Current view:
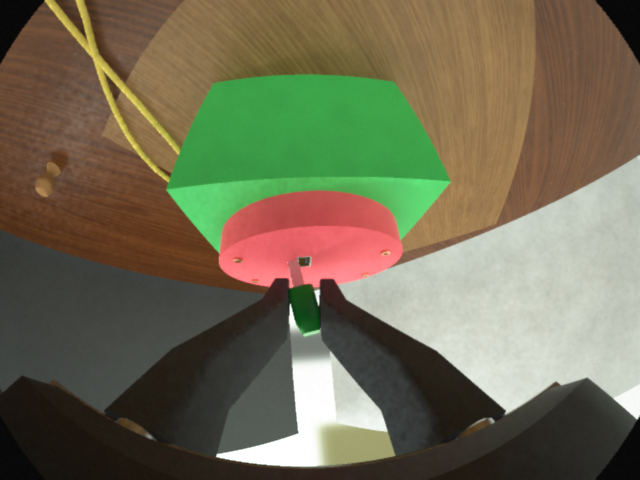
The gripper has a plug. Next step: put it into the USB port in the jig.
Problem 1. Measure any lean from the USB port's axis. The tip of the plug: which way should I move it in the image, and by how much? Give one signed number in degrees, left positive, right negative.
-11°
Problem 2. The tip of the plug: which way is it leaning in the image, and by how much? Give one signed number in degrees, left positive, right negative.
11°
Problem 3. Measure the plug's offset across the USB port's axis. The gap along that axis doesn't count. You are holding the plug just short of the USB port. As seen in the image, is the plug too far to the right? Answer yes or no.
No
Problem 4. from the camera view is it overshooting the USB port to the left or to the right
to the left
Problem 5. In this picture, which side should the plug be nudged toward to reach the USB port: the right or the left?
It should be nudged toward the right.
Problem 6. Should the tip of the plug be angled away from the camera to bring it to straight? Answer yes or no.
no
